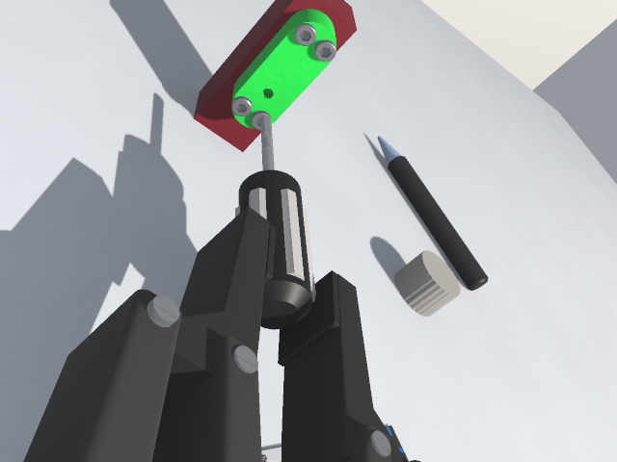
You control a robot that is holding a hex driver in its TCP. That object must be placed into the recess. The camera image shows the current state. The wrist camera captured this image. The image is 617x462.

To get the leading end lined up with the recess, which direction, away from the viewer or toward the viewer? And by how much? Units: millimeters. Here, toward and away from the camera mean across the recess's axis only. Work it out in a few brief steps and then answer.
Leading end at (265, 118), recess at (267, 93)
Gap along the axis ≈ 16.0 mm
Pushed straight in, it lands at (267, 93)
Its miss has a component of 0.5 px toward the viewer
Scale that way ≈ 2.92 px/mm
Offset = 0.5 / 2.92 = 0.2 mm
So: Away, 0.2 mm

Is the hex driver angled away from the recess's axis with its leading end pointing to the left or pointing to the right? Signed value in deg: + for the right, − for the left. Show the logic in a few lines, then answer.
Leading end at (265, 118)
50 mm back along its center line: (272, 241)
If it were straight, that would be at (261, 226)
The difference has a component of 12.0 px to the right
At about 4.29 px/mm, that's 12.0 / 4.29 = 2.8 mm
Its tail end leans asin(2.8 / 50) = 3° that way, so its leading end points to the left
So: -3

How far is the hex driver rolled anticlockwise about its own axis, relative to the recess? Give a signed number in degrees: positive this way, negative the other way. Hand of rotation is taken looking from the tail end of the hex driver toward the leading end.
-3

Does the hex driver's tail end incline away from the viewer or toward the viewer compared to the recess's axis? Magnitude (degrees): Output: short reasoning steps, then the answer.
If it were straight, the hex driver would be seen about 29° from end-on
It's seen about 35° from end-on
Its tail end leans 35 - 29 = 6° away from the viewer, so its leading end points toward the viewer
So: Away, 6°

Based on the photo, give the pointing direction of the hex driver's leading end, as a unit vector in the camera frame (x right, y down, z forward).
[-0.08, -0.71, 0.70]

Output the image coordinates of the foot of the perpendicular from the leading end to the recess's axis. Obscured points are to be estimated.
(266, 119)

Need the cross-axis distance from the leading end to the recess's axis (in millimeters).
0.3 mm
